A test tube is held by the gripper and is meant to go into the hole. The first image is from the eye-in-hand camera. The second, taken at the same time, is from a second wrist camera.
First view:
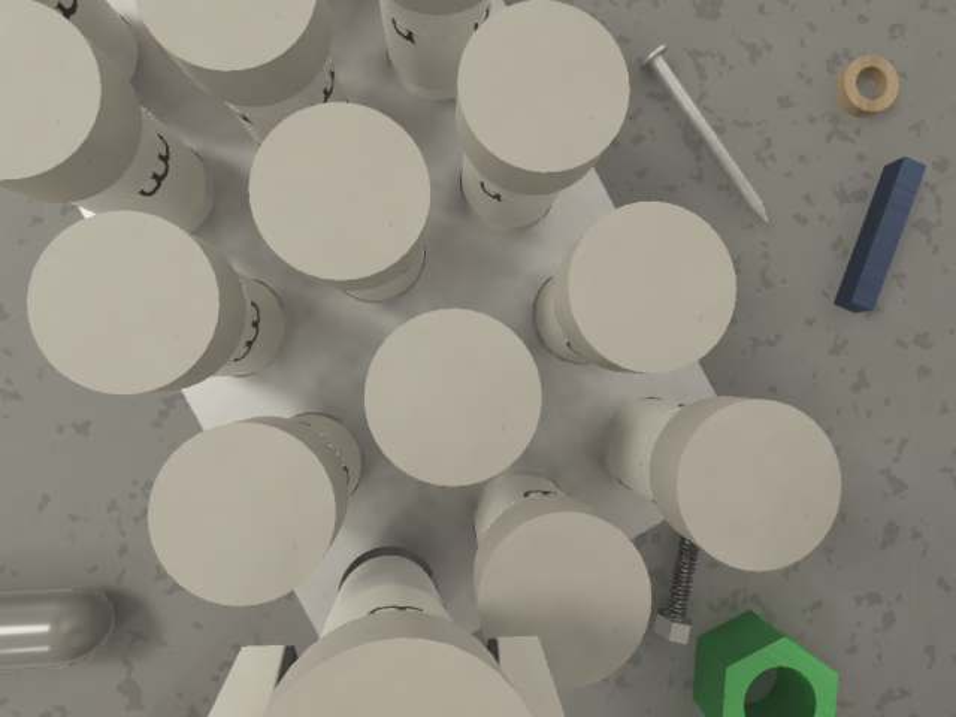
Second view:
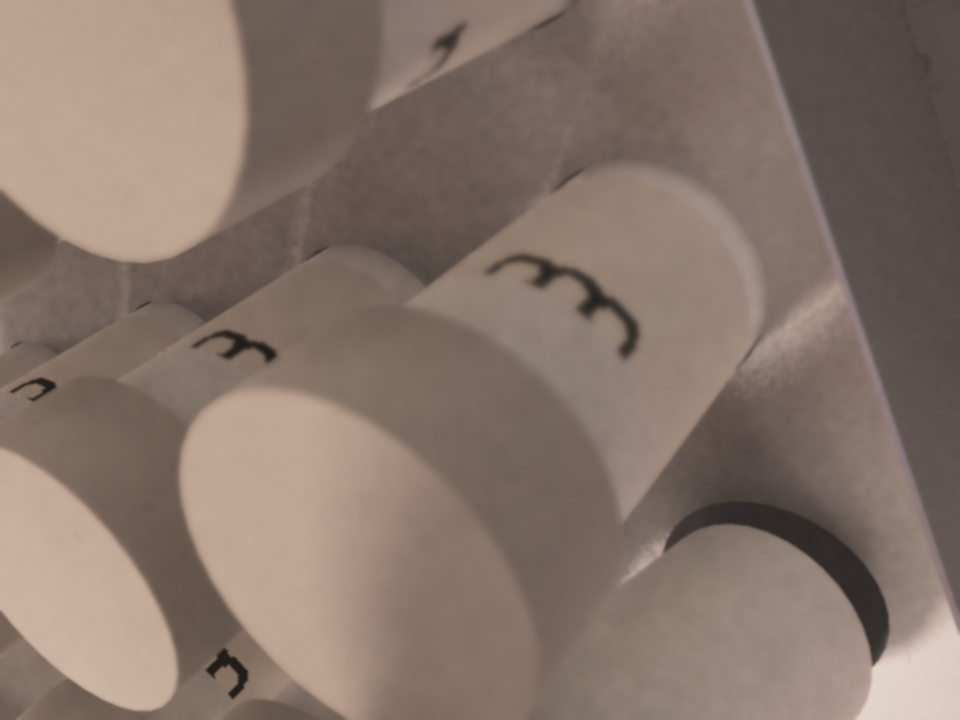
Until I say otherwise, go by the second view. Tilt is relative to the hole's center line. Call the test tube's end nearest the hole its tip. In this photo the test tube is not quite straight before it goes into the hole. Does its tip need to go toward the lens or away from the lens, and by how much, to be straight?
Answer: Toward the lens, 3.9°
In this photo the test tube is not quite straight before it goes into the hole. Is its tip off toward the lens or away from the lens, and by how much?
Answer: Away from the lens, 3.9°
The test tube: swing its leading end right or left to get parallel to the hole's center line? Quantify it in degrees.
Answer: Left, 13.1°
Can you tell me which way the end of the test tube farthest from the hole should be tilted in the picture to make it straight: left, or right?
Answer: Right
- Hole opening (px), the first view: (388, 596)
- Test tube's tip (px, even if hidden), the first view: (386, 607)
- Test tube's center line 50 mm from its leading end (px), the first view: (389, 692)
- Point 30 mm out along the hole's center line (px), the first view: (371, 671)
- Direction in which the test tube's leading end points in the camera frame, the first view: [-0.17, 0.23, 0.96]
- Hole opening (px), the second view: (769, 597)
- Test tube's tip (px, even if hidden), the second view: (764, 627)
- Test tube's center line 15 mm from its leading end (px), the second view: (674, 710)
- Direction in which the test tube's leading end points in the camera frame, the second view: [0.69, -0.31, 0.66]
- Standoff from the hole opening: 4.0 mm
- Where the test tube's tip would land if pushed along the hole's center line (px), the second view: (778, 600)
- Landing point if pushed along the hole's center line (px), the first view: (388, 600)
